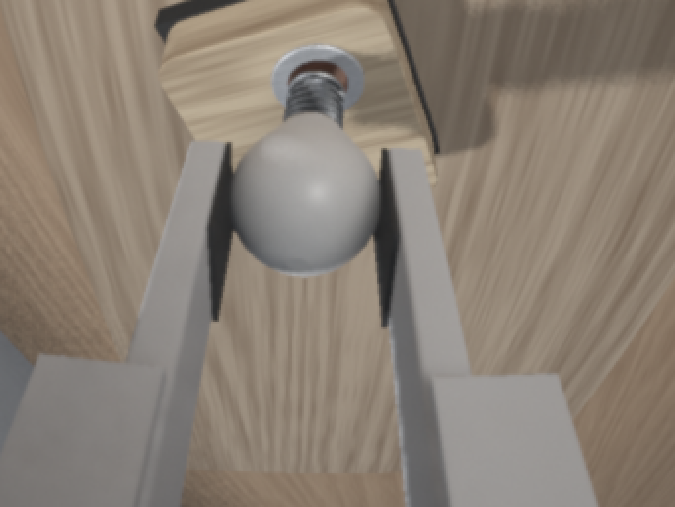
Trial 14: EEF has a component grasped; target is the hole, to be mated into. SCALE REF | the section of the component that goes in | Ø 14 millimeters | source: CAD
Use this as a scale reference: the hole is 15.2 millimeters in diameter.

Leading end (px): (316, 91)
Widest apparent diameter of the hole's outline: 61 px
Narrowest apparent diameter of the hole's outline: 46 px
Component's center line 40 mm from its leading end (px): (301, 230)
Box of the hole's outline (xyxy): [287, 60, 348, 106]
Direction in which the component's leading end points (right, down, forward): [0.09, -0.71, 0.69]
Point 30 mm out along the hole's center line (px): (318, 173)
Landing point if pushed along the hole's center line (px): (316, 72)
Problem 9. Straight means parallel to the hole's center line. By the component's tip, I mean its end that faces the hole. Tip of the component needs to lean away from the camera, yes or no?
Yes
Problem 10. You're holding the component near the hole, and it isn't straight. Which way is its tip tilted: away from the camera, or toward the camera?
toward
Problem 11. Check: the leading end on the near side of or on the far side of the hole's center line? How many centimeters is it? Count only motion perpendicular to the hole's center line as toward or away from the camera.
Near side, 0.4 cm
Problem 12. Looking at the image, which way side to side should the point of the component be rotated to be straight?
Left
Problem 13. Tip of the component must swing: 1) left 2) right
1
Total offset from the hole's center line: 0.4 cm
